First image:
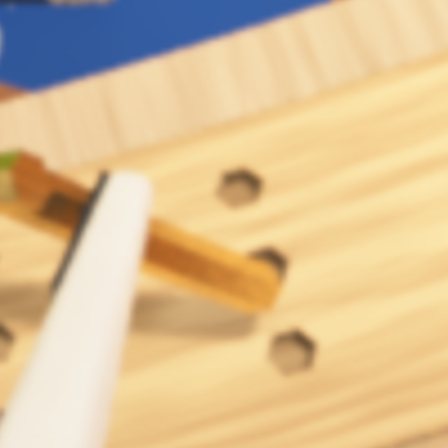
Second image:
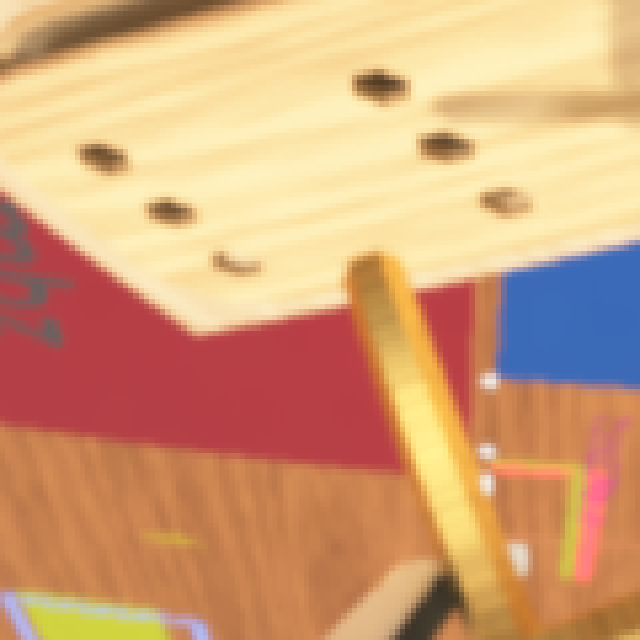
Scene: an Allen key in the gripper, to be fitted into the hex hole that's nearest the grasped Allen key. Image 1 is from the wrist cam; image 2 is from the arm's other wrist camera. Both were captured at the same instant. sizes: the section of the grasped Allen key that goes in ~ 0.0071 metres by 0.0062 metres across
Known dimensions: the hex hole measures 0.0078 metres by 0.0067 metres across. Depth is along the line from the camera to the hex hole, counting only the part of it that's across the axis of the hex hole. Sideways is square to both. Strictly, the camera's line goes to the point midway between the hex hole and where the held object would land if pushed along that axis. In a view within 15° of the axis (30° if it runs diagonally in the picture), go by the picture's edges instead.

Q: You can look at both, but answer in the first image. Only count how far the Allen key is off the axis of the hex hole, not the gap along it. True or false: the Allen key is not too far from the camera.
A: False
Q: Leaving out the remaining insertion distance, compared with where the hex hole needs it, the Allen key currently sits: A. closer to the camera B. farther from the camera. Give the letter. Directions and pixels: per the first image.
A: B
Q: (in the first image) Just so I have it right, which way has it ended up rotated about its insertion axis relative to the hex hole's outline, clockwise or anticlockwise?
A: Clockwise
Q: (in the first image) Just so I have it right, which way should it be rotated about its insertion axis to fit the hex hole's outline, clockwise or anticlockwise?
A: Anticlockwise
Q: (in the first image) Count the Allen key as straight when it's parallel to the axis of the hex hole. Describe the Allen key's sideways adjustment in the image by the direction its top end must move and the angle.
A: Right, 19°
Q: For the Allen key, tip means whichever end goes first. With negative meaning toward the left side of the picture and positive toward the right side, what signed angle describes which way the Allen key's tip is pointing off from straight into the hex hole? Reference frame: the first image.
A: +19°
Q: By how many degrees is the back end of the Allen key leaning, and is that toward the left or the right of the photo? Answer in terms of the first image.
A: 19°, toward the left.
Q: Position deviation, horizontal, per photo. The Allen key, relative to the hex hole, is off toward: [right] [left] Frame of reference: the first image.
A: Right
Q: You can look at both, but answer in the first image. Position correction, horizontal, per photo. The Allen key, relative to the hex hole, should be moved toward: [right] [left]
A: Left
